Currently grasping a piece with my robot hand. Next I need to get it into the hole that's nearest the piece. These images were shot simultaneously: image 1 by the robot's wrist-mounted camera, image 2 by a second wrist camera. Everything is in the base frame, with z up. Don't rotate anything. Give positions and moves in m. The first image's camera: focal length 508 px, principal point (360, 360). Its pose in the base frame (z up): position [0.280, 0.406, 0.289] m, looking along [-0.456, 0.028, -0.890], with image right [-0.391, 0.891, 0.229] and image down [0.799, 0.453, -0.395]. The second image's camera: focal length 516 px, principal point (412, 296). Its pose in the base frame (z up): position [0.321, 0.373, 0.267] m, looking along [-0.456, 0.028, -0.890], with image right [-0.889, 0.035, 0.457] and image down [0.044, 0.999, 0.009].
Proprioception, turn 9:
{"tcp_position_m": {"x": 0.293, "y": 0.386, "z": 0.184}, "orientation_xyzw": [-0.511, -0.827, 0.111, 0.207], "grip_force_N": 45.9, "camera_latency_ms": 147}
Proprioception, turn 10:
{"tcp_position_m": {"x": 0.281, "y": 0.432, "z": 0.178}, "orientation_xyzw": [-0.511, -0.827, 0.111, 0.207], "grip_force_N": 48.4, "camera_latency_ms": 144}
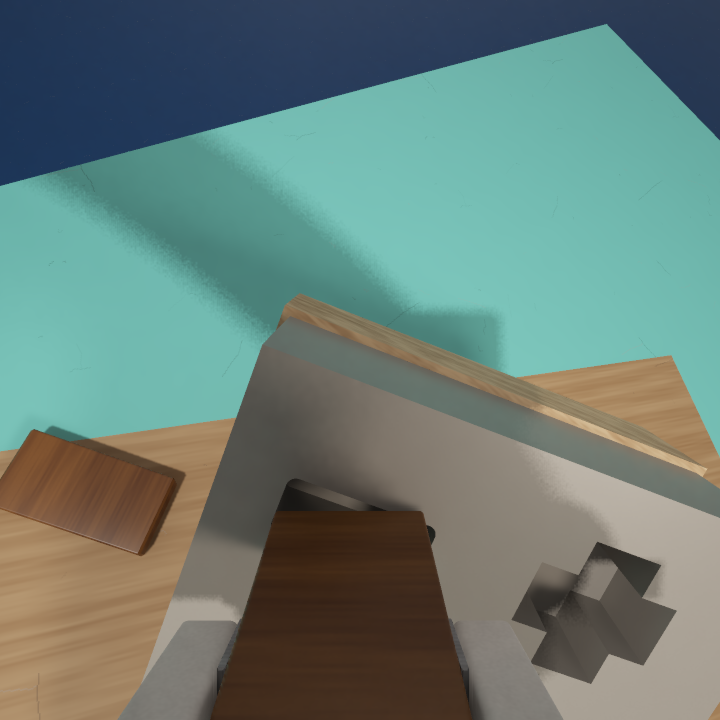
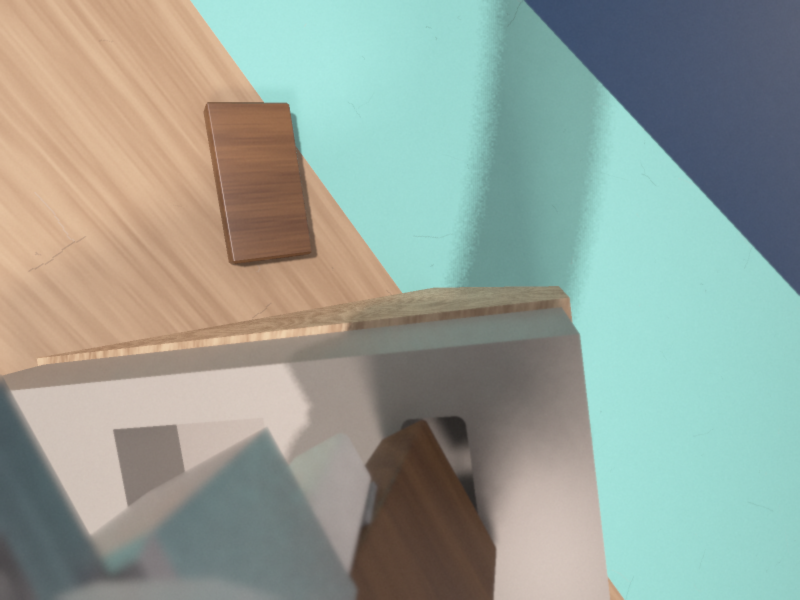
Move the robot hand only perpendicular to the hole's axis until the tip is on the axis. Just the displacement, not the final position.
{"x": -0.001, "y": 0.001, "z": 0.001}
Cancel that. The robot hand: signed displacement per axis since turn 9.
{"x": -0.012, "y": 0.046, "z": -0.006}
